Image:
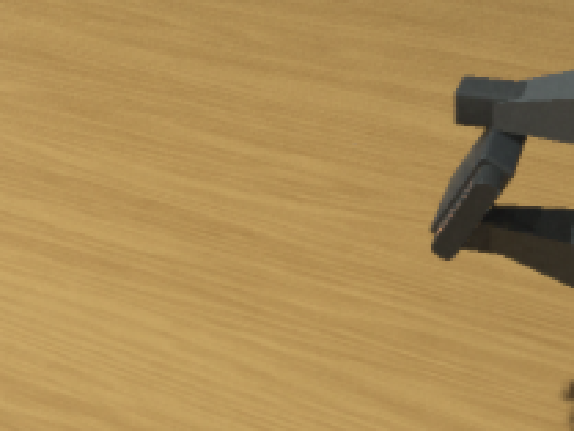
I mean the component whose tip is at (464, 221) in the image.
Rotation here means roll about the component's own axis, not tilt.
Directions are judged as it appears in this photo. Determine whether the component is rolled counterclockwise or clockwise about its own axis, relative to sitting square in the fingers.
clockwise

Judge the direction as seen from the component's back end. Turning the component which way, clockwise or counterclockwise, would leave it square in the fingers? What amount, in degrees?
30° clockwise

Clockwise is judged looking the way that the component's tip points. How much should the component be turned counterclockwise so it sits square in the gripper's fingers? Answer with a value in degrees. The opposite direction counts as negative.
-30
